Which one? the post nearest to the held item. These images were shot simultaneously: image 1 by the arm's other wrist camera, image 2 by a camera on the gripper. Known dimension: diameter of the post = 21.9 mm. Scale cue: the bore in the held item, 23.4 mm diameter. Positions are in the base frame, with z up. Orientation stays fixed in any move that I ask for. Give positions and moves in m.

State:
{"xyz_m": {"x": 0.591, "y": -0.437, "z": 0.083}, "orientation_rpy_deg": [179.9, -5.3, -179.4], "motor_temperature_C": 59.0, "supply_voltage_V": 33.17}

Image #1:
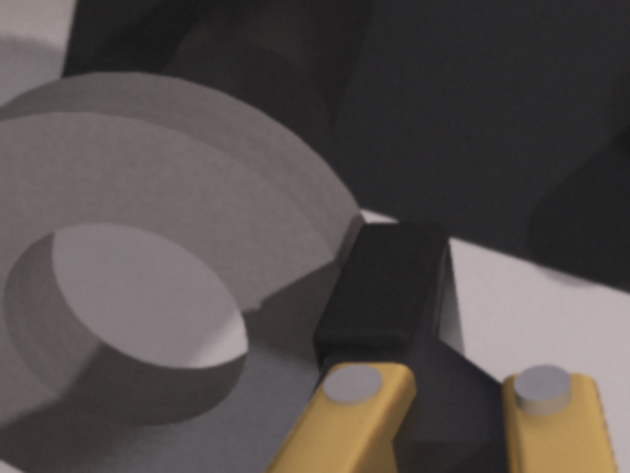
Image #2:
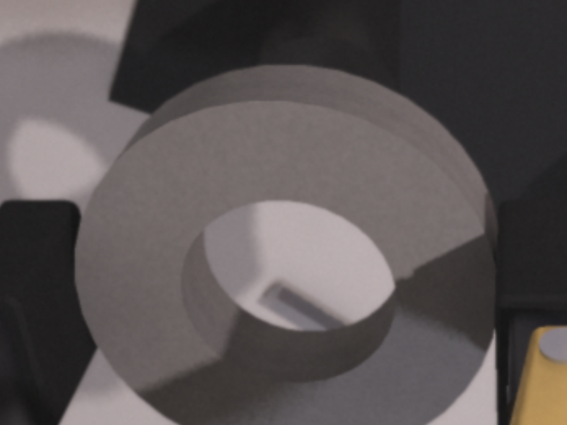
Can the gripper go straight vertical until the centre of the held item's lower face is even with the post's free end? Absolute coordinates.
{"x": 0.591, "y": -0.437, "z": 0.048}
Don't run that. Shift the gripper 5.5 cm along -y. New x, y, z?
{"x": 0.591, "y": -0.492, "z": 0.083}
